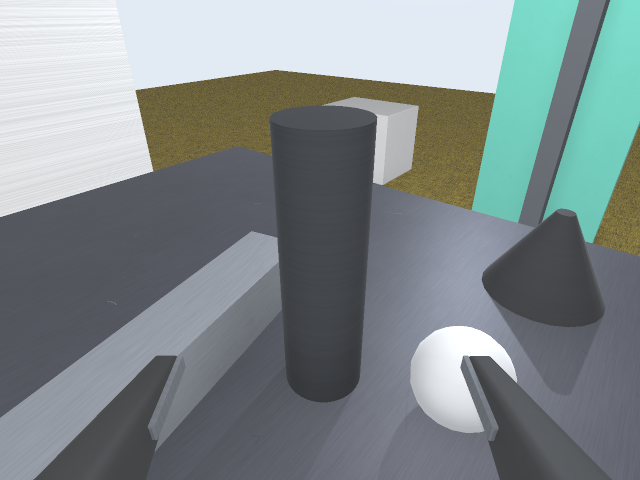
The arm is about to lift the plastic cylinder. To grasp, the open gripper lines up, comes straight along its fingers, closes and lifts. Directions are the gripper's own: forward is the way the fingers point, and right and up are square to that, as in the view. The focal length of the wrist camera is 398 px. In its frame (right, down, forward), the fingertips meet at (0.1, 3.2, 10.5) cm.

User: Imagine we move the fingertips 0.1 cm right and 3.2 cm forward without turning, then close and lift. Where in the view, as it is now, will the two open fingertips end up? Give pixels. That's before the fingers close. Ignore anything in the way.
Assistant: (215, 286) and (433, 287)

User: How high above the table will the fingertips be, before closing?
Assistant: 5.3 cm

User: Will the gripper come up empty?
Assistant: Yes

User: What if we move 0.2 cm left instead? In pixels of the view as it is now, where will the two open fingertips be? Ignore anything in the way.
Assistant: (177, 360) and (453, 360)

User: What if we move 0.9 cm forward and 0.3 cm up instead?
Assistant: (192, 329) and (453, 329)

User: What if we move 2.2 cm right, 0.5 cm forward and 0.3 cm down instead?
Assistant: (271, 354) and (534, 355)

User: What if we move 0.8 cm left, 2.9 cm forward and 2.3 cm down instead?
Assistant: (197, 345) and (402, 346)

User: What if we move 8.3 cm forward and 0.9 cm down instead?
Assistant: (242, 236) and (402, 236)

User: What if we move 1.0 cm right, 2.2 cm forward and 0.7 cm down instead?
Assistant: (239, 324) and (466, 324)

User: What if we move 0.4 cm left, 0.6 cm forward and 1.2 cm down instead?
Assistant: (185, 375) and (436, 375)

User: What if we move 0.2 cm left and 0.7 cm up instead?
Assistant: (172, 339) and (459, 340)
